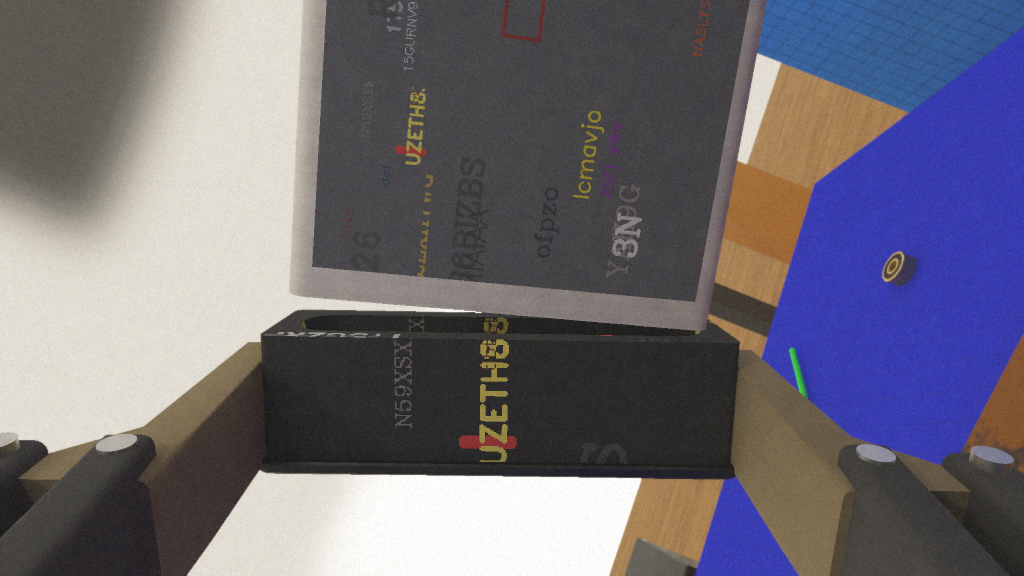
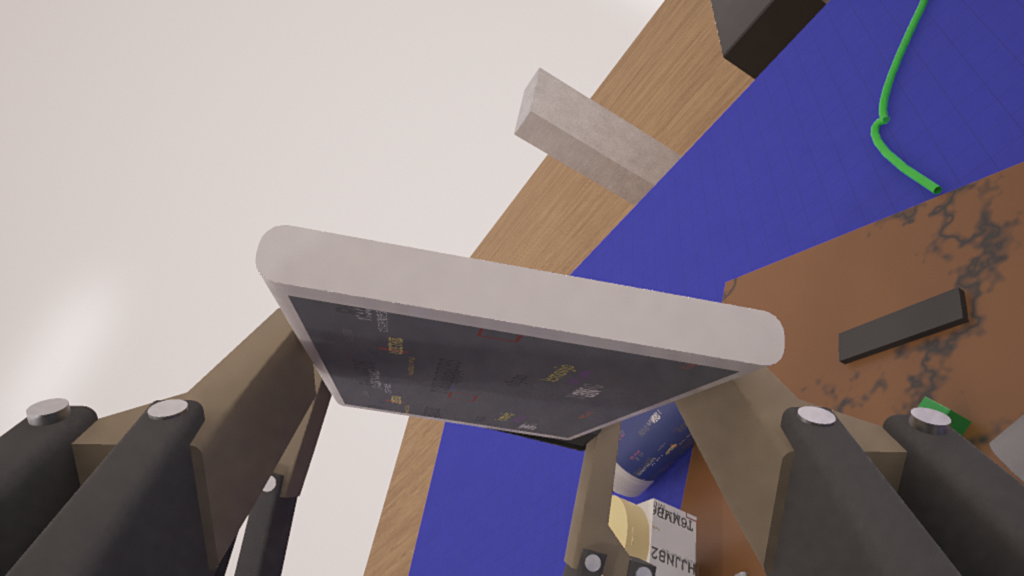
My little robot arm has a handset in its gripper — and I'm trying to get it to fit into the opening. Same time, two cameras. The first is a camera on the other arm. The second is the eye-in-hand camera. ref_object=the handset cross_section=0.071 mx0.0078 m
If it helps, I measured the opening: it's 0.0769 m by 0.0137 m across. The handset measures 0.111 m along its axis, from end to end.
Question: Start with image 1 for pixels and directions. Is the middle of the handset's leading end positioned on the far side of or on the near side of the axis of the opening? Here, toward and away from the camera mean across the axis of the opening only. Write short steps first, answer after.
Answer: Image 1: tip at (505, 308), opening at (501, 324)
Image 2: tip at (459, 409), opening at (469, 365)
Let g be the gap along the axis, d the offset away from image 1's camera, and s the offset to the right in image 1
s ≈ 0.6 mm
In image 1 it looks 2.8 mm out along the axis: 0.97 g + 0.23 d = 2.8
In image 2 it looks -12.8 mm out along the axis: 0.26 g + 0.95 d - 0.17 s = -12.8
Solving: g = 6.5 mm, d = -15.1 mm
Answer: near side
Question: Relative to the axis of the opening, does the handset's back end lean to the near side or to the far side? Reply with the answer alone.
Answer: near side
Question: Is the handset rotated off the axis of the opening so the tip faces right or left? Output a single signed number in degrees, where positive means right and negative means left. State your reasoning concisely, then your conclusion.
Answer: Tip at (505, 308)
30 mm back along its center line: (526, 128)
If it were straight, that would be at (508, 127)
The difference has a component of 17.9 px right
At about 6.18 px/mm, that's 17.9 / 6.18 = 2.9 mm
Its back end leans asin(2.9 / 30) = 6° that way, so its tip points left
Answer: -6
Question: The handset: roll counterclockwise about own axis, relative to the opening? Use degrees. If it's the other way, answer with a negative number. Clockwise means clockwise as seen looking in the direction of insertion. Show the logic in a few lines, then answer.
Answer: Across its tip, its midline runs from (293, 290) to (700, 325)
Matched to the opening, that would run from (298, 285) to (707, 331)
So it's rolled about 6° counterclockwise
Answer: 6
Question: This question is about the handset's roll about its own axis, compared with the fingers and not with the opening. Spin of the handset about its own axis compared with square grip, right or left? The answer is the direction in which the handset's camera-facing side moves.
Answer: left
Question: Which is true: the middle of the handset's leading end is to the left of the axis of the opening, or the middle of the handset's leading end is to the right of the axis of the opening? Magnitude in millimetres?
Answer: 0.6 mm right
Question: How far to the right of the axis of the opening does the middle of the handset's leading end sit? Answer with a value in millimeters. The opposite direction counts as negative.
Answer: 0.6
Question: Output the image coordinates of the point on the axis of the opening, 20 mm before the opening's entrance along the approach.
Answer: (503, 222)
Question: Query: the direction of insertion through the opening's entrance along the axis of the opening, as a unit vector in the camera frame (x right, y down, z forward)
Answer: [-0.02, 0.98, 0.17]
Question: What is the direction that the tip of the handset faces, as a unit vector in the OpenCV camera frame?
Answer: [-0.12, 0.97, 0.21]
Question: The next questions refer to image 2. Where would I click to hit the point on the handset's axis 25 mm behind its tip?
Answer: (467, 396)
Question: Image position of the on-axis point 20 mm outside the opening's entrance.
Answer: (471, 347)
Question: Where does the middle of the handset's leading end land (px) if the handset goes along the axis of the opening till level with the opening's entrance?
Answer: (459, 414)
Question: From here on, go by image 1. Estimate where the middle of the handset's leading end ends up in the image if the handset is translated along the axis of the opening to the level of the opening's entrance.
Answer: (504, 345)
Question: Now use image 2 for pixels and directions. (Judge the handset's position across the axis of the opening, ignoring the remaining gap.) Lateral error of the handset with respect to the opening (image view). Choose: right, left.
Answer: Left
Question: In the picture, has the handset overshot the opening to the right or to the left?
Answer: It has overshot to the left.
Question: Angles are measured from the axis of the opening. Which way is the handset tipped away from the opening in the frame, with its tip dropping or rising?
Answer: rising
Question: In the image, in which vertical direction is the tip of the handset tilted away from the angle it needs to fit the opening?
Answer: Up
